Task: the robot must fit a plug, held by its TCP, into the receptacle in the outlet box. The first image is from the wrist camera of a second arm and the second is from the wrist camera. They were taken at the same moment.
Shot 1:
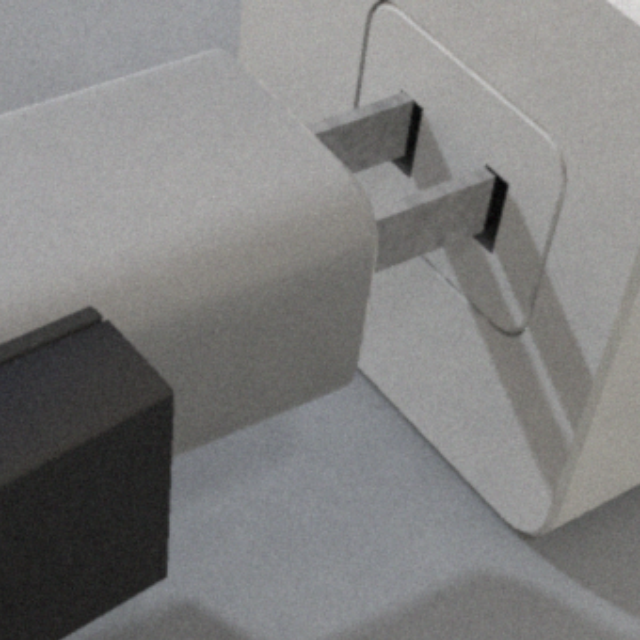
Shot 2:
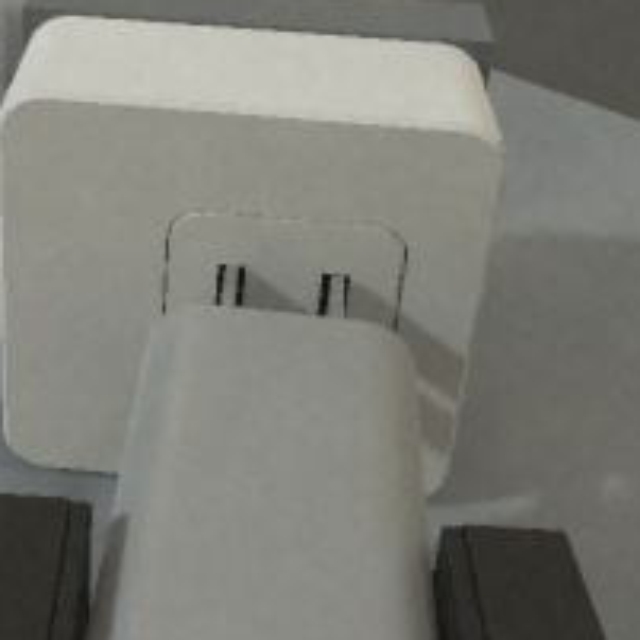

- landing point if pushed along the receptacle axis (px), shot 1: (449, 158)
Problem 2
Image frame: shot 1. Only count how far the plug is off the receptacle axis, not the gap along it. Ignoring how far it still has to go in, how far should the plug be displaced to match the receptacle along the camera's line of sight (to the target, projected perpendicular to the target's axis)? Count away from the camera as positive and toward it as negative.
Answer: +1.2 mm
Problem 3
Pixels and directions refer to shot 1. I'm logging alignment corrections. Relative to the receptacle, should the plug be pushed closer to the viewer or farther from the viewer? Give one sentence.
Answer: It should be pushed farther from the viewer.
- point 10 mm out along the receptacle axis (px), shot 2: (281, 351)
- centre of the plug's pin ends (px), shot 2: (282, 288)
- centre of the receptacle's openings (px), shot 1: (446, 171)
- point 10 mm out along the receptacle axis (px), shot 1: (361, 205)
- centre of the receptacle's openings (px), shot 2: (281, 296)
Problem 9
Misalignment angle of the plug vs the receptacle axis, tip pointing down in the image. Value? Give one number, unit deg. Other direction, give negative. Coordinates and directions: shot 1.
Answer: 1
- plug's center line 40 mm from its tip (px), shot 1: (66, 297)
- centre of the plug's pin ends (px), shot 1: (446, 160)
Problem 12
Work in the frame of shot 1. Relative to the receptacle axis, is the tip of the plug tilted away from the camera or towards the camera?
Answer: towards
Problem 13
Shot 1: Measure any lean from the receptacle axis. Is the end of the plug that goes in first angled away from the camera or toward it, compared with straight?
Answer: toward
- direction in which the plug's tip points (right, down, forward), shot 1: [0.85, -0.38, 0.35]
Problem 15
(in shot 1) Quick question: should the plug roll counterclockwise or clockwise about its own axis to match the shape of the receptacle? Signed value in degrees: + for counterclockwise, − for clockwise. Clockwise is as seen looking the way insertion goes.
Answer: 0
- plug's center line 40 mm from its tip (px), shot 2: (265, 561)
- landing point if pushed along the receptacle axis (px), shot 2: (282, 286)
